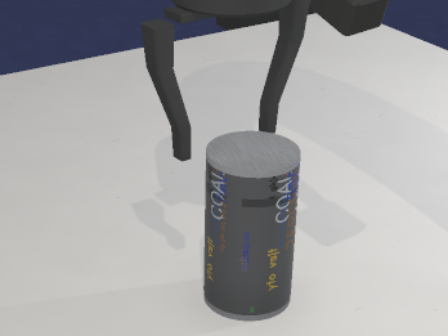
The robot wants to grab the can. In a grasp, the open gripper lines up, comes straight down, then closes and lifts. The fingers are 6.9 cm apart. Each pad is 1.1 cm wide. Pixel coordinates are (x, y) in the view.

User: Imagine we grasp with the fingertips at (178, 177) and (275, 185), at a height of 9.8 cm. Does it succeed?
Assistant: No.
